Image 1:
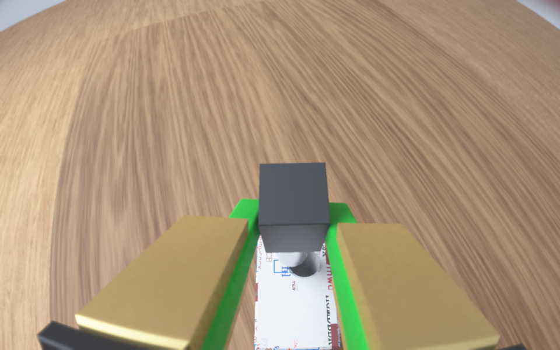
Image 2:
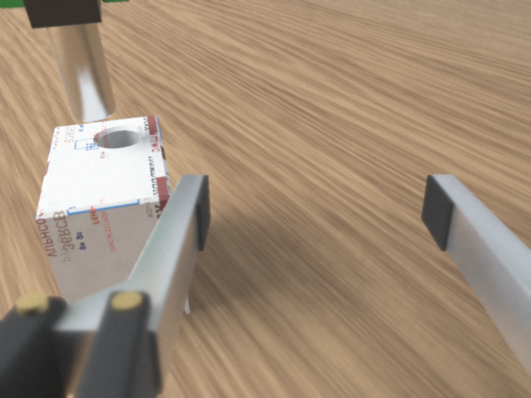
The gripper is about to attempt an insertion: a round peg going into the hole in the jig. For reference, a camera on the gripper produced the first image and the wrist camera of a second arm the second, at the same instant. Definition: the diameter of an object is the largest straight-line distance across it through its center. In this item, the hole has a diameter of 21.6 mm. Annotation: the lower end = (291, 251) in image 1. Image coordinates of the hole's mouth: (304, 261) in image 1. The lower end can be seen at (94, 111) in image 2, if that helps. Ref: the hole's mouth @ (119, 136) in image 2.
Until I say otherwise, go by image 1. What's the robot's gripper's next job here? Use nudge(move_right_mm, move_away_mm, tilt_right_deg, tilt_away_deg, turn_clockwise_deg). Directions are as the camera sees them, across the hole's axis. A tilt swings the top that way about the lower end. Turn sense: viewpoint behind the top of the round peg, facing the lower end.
nudge(9.1, -0.4, 0, 9, 0)
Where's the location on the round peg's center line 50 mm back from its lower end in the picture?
(292, 225)
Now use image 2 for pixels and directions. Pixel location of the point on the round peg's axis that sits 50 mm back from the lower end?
(67, 8)
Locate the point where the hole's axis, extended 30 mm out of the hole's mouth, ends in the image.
(107, 78)
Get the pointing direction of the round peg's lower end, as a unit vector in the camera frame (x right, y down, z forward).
[-0.01, 0.73, 0.69]
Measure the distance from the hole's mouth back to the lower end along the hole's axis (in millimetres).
14.0 mm
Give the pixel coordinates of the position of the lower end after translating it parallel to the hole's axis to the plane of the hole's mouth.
(100, 137)
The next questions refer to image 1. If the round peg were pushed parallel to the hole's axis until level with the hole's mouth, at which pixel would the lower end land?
(291, 259)
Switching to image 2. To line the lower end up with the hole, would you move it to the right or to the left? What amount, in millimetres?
right, 8.8 mm
